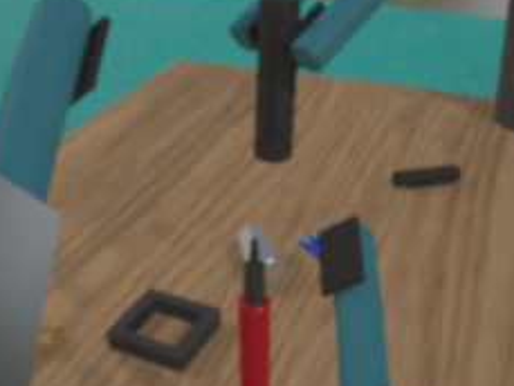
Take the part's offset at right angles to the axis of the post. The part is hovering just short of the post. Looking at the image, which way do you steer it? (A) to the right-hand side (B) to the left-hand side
B

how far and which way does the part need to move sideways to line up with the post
5.9 mm left

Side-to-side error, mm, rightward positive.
5.9 mm

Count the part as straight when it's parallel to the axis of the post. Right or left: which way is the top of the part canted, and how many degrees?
Right, 2 degrees

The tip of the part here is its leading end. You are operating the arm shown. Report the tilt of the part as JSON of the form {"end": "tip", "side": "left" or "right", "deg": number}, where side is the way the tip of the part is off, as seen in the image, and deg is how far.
{"end": "tip", "side": "left", "deg": 2}

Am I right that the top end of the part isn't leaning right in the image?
No

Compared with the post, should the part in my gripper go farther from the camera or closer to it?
It should go closer to the camera.

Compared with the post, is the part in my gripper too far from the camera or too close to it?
It's too far from the camera.

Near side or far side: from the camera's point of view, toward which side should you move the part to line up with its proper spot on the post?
Near side
